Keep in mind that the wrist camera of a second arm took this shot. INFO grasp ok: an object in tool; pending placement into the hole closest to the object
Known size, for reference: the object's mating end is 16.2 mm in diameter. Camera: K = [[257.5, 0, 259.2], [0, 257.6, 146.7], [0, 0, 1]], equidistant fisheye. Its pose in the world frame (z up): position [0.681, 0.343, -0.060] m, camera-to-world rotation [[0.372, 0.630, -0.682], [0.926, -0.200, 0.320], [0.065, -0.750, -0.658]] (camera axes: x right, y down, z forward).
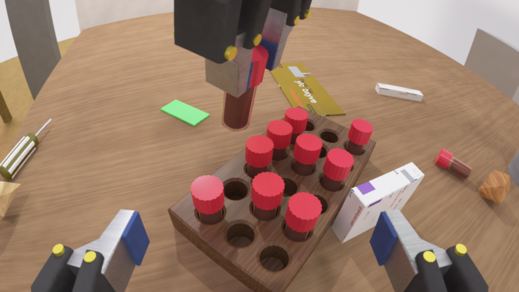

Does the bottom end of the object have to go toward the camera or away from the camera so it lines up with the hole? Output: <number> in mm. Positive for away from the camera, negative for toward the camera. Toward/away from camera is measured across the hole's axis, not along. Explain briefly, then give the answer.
Leading end at (235, 122), hole at (235, 188)
Gap along the axis ≈ 60.2 mm
Pushed straight in, it lands at (235, 189)
Its miss has a component of 1.0 px toward the camera
Scale that way ≈ 1.06 px/mm
Offset = 1.0 / 1.06 = 0.9 mm
Answer: 0.9

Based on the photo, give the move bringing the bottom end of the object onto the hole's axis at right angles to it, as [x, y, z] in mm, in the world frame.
[-0.8, 0.6, 0.0]

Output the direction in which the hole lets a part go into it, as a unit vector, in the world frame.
[0.00, 0.00, -1.00]

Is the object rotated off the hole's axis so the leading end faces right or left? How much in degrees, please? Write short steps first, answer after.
Leading end at (235, 122)
10 mm back along its center line: (237, 109)
If it were straight, that would be at (235, 107)
The difference has a component of 1.8 px right
At about 1.84 px/mm, that's 1.8 / 1.84 = 1.0 mm
Its back end leans asin(1.0 / 10) = 6° that way, so its leading end points left
Answer: 6° left

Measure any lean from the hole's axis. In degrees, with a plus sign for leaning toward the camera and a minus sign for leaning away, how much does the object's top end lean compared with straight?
+8°
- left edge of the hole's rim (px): (223, 188)
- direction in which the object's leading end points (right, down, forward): [-0.17, 0.64, 0.75]
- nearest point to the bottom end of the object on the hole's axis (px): (235, 121)
